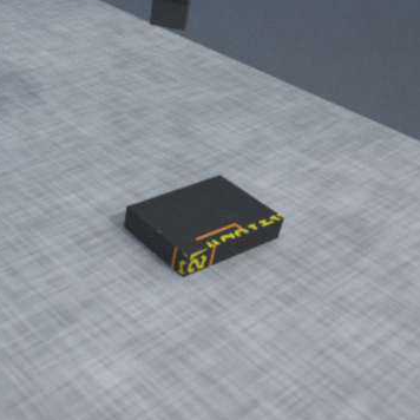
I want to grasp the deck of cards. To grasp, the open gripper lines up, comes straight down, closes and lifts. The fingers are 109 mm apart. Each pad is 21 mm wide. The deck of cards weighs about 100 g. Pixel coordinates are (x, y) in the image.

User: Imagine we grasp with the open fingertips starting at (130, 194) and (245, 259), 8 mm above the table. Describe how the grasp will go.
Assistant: It's held firmly, and lifts cleanly.
